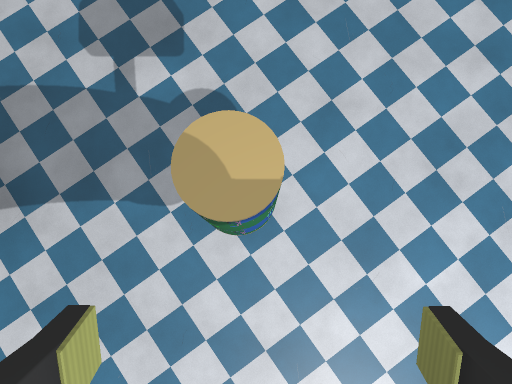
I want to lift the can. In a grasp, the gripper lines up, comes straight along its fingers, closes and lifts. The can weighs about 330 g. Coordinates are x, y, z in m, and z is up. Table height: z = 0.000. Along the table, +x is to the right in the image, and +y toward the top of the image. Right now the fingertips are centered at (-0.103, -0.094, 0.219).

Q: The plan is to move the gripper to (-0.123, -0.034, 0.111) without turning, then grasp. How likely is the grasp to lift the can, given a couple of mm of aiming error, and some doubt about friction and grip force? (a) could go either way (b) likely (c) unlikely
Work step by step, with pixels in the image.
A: Open fingertips: (143, 197) and (308, 197)
Their height above the table: 0.111 m
Way in: clear.
The fingers overlap it by 0.017 m from their tips.
Width at the pads: 0.062 m
Once gripped, the pads press on it about 15° from head-on.
Weight: about 330 g
Center of mass: (233, 184)
The pads can hold that.
Answer: b

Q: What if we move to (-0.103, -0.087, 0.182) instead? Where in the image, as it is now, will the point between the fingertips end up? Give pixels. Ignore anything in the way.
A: (258, 301)

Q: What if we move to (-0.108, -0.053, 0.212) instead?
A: (243, 205)
